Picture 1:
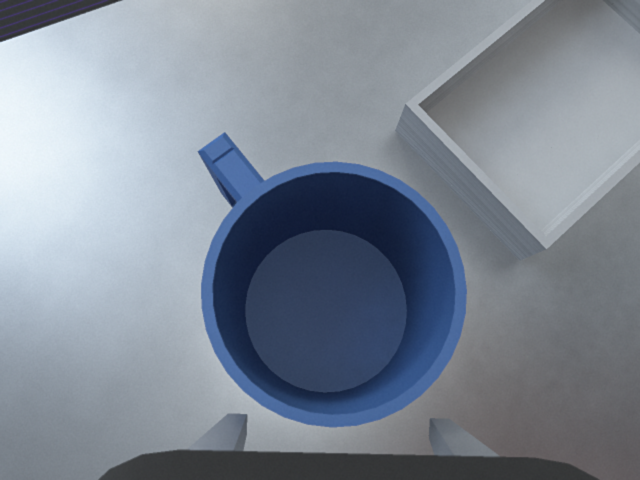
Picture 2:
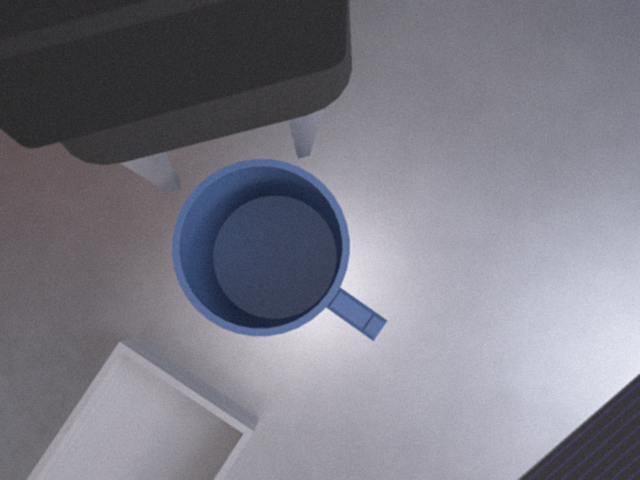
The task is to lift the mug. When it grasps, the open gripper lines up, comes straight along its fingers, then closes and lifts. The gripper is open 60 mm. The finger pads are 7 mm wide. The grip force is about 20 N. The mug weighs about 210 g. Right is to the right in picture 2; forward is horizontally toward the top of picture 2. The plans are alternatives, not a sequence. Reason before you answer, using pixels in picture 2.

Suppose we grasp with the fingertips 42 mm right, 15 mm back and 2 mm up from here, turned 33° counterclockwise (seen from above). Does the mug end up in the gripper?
Open fingertips: (281, 243) and (362, 154)
Their height above the table: 64 mm
Way in: clear.
The fingers overlap it by 22 mm from their tips.
Width at the pads: 4 mm
Once gripped, the pads press on it head-on.
Weight: about 210 g
Center of mass: (279, 259)
The pads can hold that.
Answer: Yes

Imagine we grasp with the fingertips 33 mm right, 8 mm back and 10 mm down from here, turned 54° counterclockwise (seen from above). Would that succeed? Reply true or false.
Open fingertips: (283, 242) and (325, 135)
Their height above the table: 52 mm
Way in: clear.
The fingers overlap it by 34 mm from their tips.
Width at the pads: 6 mm
Once gripped, the pads press on it about 10° from head-on.
Weight: about 210 g
Center of mass: (279, 259)
The pads can hold that.
Answer: true

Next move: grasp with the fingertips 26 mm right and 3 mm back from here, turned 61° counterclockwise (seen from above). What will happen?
Open fingertips: (276, 231) and (305, 117)
Their height above the table: 61 mm
Way in: clear.
The fingers overlap it by 25 mm from their tips.
Width at the pads: 5 mm
Once gripped, the pads press on it head-on.
Weight: about 210 g
Center of mass: (279, 259)
The pads can hold that.
Answer: It's held firmly, and lifts cleanly.

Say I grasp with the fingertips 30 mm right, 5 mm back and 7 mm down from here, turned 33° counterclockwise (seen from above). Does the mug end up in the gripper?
Open fingertips: (260, 224) and (338, 138)
Their height above the table: 55 mm
Way in: clear.
The fingers overlap it by 32 mm from their tips.
Width at the pads: 10 mm
Once gripped, the pads press on it about 10° from head-on.
Weight: about 210 g
Center of mass: (279, 259)
The pads can hold that.
Answer: Yes
